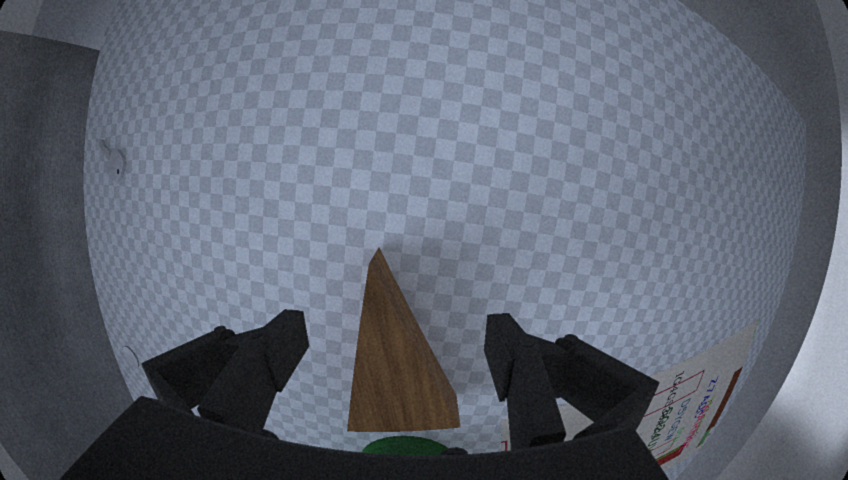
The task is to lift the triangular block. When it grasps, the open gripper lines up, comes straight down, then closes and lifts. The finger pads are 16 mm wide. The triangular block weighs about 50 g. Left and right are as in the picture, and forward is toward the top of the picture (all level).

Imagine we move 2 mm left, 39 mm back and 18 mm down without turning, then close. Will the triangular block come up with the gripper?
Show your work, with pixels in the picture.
Open fingertips: (328, 376) and (467, 380)
Their height above the table: 22 mm
Way in: clear.
The fingers overlap it by 5 mm from their tips.
Width at the pads: 45 mm
Once gripped, the pads press on it about 20° from head-on.
Weight: about 50 g
Center of mass: (395, 372), 2 mm horizontally from the middle of where it's gripped
The pads can hold that.
Answer: Yes
